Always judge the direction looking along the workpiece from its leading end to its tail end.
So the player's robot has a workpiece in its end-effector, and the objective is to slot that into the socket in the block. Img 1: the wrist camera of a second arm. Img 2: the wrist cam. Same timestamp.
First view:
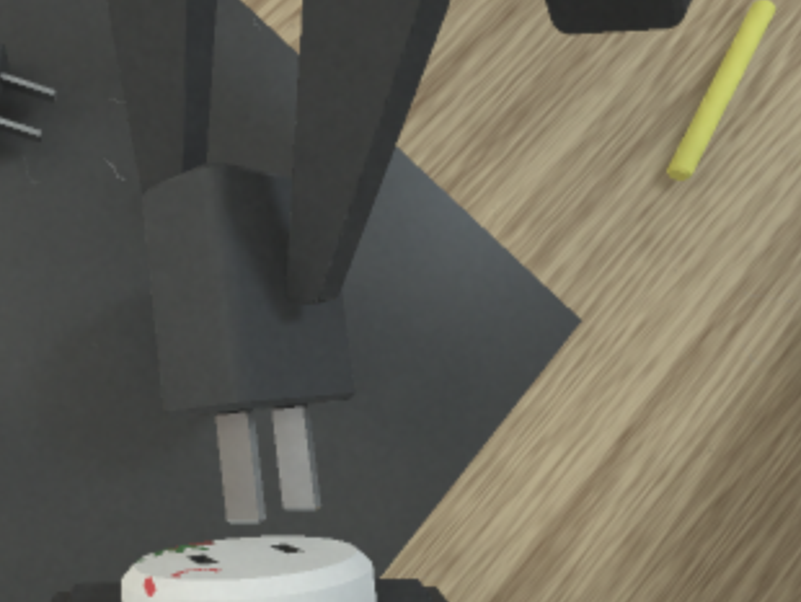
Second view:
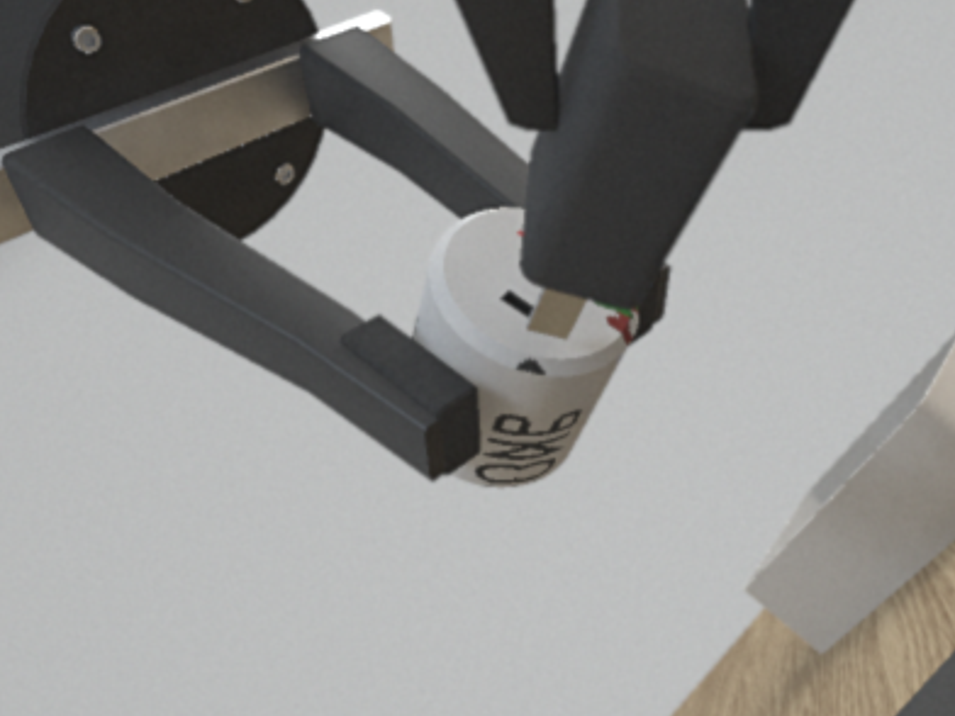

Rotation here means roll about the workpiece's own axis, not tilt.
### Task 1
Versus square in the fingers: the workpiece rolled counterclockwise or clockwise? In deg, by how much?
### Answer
1° counterclockwise
